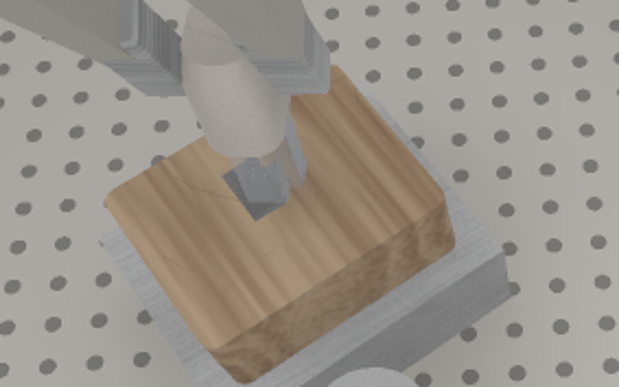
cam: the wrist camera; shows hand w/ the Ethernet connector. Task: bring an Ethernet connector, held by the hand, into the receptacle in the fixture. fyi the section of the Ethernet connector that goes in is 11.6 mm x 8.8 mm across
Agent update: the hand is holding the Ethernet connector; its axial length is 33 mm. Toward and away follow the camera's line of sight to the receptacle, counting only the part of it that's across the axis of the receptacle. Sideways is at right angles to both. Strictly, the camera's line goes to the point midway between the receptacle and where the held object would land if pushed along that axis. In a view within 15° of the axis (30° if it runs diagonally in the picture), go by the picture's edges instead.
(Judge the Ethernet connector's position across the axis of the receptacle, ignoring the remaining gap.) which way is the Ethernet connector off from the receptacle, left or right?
right
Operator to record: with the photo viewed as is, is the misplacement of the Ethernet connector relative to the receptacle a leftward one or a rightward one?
Rightward
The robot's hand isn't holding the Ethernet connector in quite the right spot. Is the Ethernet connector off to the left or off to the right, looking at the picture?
It's off to the right.
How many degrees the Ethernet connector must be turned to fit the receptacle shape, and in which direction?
37.5° counterclockwise
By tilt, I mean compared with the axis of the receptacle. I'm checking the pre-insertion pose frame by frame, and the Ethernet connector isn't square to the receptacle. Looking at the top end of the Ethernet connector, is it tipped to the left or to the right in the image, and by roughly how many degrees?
To the right, about 4.8°
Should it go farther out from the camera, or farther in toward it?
Farther out from the camera, 3 mm.
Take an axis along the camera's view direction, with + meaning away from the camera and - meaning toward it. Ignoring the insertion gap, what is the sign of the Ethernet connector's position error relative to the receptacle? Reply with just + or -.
-
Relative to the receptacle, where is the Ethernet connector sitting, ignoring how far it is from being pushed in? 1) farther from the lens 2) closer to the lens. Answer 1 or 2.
2
